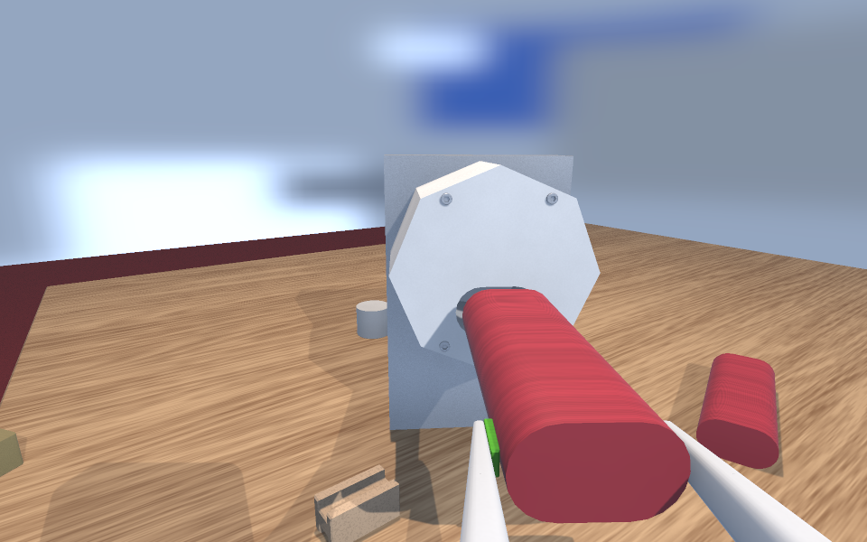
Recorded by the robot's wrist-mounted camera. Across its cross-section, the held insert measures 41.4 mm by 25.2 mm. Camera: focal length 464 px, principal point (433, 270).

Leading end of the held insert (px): (507, 315)
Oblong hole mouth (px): (497, 311)
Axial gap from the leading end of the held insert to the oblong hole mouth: 18 mm
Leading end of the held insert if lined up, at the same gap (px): (505, 324)
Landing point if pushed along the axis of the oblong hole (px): (499, 302)
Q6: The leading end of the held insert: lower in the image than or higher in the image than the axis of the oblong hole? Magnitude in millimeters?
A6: 5 mm higher
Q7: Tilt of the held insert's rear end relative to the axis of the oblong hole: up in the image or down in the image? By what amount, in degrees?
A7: 2° up
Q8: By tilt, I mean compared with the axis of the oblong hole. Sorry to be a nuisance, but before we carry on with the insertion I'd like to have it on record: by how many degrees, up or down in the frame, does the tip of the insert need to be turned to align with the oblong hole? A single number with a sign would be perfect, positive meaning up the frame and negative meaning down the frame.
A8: +2°
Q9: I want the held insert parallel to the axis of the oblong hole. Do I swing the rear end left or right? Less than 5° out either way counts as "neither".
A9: neither
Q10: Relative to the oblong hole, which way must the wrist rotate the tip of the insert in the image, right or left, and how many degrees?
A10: Left, 3 degrees
